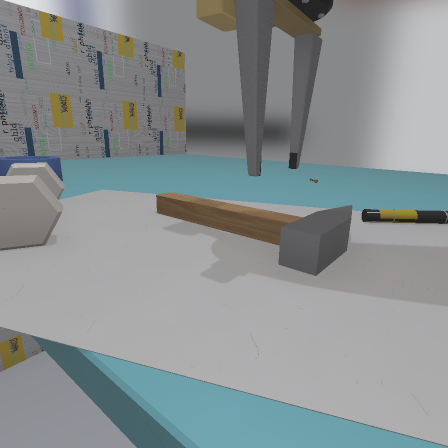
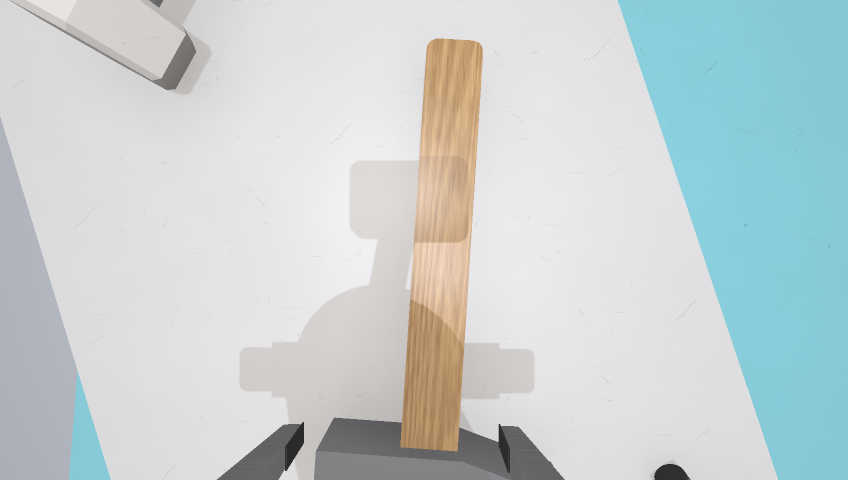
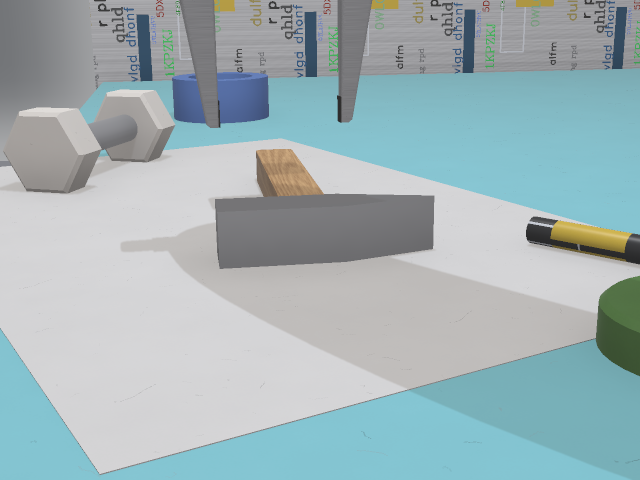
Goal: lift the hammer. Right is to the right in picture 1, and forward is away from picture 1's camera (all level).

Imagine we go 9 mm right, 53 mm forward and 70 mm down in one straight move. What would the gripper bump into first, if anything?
The hammer
